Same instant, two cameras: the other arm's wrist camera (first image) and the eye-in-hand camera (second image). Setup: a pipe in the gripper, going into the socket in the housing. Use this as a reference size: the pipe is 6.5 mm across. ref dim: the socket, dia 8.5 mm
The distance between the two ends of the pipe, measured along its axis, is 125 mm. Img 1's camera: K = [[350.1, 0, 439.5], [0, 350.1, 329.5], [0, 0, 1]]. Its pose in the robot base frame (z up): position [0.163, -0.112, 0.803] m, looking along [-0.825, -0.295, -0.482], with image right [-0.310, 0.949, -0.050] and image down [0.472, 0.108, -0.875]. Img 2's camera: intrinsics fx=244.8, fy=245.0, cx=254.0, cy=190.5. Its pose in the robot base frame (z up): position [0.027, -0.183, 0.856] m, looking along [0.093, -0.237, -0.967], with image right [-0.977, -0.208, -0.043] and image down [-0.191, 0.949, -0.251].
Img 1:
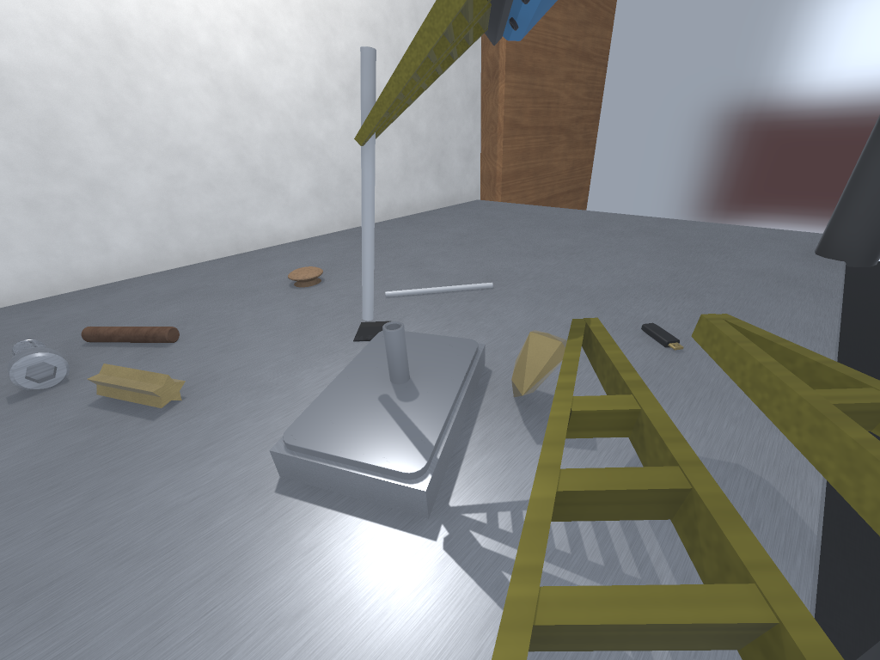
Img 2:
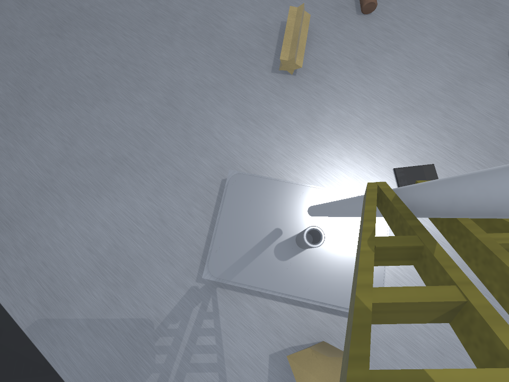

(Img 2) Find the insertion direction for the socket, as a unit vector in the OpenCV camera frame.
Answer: [0.04, 0.25, 0.97]
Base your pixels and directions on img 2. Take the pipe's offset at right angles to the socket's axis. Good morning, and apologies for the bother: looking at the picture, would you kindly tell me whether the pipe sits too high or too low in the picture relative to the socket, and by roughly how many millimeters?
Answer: Too high, by 14.3 mm
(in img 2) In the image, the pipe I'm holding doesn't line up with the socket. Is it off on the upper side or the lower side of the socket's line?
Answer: upper
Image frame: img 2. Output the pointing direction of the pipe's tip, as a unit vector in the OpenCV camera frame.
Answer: [0.03, 0.10, 0.99]
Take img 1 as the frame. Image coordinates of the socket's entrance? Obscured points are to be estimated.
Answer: x=393, y=325
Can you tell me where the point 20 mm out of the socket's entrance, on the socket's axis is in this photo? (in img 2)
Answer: x=321, y=233
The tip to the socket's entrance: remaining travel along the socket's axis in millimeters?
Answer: 5.4 mm
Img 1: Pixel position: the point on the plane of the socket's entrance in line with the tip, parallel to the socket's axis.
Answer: x=369, y=326
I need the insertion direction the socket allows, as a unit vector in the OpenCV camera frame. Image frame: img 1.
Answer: [0.05, 0.87, 0.48]
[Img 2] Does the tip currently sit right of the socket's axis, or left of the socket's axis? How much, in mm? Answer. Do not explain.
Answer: left, 0.8 mm
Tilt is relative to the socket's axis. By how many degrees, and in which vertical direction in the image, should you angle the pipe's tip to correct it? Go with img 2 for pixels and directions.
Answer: 9° down
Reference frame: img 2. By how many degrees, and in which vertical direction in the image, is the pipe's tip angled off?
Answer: 9° up
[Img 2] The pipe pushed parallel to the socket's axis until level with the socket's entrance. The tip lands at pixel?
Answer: x=311, y=212
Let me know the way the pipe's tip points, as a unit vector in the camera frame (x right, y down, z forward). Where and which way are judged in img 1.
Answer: [-0.10, 0.87, 0.48]
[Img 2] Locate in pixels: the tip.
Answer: x=313, y=211
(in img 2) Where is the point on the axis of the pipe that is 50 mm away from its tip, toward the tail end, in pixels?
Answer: x=340, y=208
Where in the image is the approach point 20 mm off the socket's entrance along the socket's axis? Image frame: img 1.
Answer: x=389, y=294
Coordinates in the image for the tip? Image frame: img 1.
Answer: x=367, y=318
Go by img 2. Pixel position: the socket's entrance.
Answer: x=314, y=236
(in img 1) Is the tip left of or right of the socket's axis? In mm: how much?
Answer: left, 13.8 mm
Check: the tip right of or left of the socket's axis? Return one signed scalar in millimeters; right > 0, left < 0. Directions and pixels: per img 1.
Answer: -13.8
